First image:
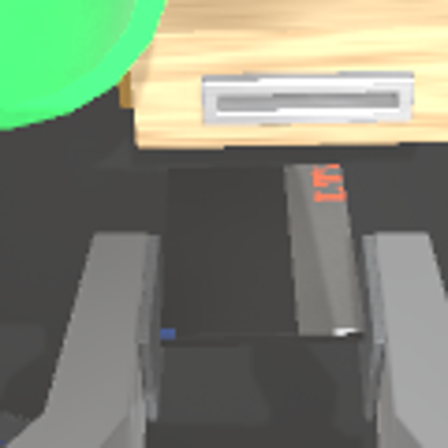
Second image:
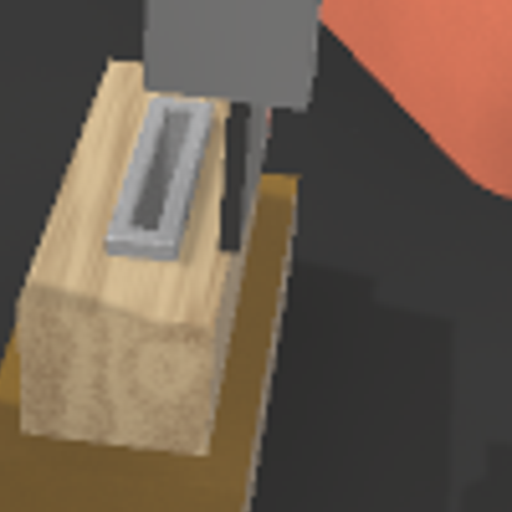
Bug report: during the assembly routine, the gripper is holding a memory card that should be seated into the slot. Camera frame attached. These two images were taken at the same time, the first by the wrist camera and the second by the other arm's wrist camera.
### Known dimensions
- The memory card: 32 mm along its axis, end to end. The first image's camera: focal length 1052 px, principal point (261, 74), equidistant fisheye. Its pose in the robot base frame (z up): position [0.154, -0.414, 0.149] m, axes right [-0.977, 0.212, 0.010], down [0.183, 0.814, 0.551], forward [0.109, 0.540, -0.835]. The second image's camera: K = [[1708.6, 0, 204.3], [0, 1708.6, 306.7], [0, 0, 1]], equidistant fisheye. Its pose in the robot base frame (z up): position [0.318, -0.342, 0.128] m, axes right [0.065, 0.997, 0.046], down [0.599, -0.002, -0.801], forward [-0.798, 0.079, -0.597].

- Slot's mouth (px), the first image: (308, 103)
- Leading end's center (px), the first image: (254, 171)
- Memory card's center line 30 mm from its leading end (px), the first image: (262, 328)
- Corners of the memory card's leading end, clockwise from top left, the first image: (168, 166), (339, 163), (339, 174), (169, 178)
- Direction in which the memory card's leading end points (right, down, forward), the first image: [-0.04, -0.55, 0.83]
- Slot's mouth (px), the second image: (163, 164)
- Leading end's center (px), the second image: (244, 190)
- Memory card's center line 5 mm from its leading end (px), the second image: (247, 148)
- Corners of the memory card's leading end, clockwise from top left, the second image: (249, 133), (268, 135), (239, 255), (217, 253)
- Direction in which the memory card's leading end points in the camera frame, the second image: [-0.05, 0.82, 0.58]
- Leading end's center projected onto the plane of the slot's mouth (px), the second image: (243, 212)
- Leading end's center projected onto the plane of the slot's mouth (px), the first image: (254, 159)
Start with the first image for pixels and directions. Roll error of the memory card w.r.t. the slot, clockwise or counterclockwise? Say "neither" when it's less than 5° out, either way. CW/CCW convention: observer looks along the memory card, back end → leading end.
neither
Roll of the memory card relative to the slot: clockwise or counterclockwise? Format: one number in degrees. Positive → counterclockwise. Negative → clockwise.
-1
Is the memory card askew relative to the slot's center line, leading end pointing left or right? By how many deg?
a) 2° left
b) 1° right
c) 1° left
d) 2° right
a
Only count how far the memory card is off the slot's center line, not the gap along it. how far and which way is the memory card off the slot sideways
7.9 mm left
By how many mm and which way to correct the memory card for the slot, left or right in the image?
7.9 mm right
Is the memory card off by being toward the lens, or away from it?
Away from the lens, 9.2 mm.
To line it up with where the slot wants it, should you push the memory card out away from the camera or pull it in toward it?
Pull in
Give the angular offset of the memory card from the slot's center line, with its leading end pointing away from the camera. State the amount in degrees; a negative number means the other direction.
0
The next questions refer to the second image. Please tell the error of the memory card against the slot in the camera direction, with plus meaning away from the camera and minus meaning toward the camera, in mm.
-8.6 mm
